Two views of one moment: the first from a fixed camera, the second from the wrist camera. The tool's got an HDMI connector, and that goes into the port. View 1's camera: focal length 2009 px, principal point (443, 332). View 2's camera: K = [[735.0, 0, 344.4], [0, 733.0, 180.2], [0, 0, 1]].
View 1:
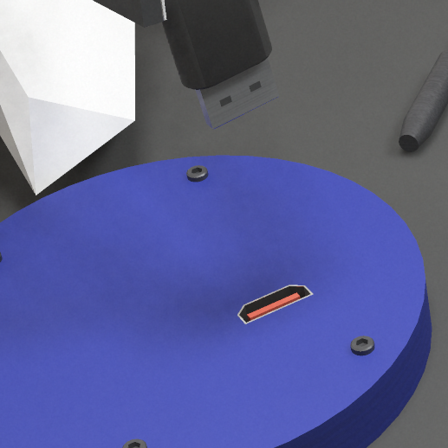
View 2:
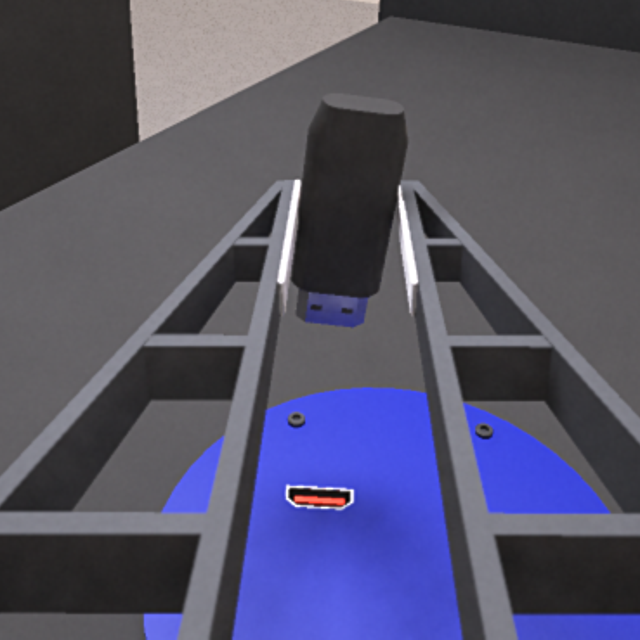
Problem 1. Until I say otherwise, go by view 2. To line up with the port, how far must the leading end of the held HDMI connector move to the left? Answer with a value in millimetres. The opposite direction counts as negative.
0
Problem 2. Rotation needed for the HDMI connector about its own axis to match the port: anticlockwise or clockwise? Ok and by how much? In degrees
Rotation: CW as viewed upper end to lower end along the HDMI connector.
clockwise, 1.3 deg
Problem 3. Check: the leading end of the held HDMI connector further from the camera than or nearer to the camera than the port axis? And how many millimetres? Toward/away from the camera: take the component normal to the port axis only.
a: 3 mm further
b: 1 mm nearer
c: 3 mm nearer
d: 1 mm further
a
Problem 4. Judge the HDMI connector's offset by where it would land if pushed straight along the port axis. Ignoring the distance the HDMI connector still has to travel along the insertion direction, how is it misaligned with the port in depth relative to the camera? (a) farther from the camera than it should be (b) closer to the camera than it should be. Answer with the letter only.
a
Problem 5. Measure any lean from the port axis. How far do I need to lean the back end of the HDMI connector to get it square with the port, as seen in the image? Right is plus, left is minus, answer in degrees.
-4.6°
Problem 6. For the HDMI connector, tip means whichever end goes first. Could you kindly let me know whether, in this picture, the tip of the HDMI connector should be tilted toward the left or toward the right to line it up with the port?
The tip should be tilted toward the right.
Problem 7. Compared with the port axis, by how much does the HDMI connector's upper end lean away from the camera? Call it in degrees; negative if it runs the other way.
-4.4
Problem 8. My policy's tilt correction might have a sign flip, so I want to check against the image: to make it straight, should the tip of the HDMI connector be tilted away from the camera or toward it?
The tip should be tilted toward the camera.
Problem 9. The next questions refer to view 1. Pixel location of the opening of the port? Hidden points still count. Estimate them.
(273, 302)
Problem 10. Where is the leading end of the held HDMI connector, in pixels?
(241, 109)
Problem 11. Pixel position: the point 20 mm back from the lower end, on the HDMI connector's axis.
(211, 14)
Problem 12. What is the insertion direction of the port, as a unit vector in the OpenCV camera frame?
[0.10, 0.77, 0.63]
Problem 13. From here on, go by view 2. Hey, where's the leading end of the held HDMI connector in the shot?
(329, 318)
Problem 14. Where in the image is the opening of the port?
(319, 497)
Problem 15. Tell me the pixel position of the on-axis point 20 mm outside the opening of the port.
(323, 430)
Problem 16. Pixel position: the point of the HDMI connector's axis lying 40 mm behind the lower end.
(356, 144)
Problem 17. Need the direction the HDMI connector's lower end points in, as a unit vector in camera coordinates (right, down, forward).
[-0.13, 0.86, 0.49]
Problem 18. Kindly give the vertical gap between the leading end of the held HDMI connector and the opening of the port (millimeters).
47 mm
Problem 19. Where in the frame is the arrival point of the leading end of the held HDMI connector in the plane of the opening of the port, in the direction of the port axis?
(320, 487)
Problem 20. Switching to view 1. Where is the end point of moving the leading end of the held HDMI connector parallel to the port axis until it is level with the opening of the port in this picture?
(279, 309)
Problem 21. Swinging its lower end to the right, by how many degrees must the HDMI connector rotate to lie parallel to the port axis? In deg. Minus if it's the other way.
-5.9
